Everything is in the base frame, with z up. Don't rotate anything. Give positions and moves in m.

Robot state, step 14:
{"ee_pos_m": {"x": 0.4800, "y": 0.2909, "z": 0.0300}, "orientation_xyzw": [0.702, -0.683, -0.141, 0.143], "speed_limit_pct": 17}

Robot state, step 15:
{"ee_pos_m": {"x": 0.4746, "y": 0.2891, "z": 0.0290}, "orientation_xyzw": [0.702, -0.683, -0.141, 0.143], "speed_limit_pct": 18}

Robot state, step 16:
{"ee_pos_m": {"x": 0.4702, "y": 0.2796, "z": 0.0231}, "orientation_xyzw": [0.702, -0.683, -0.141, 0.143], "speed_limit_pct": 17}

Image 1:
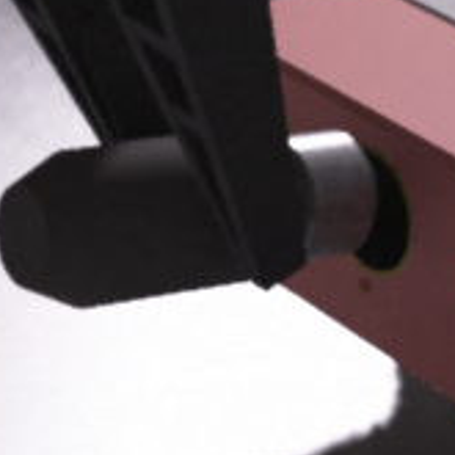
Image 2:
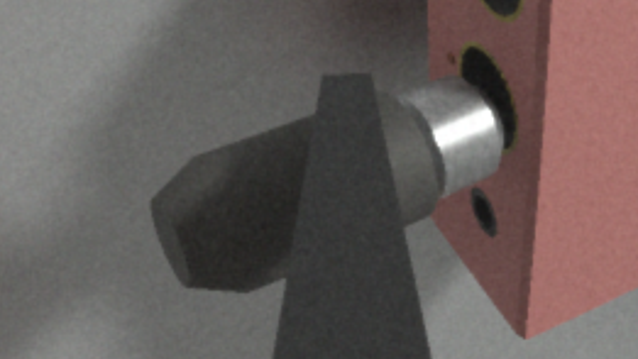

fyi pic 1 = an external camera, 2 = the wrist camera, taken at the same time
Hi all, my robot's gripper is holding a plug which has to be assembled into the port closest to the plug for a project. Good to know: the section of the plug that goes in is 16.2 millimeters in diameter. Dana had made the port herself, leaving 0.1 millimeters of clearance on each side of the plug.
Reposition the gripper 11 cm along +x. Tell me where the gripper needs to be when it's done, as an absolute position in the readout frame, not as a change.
{"x": 0.5802, "y": 0.2796, "z": 0.0231}
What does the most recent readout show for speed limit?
17%
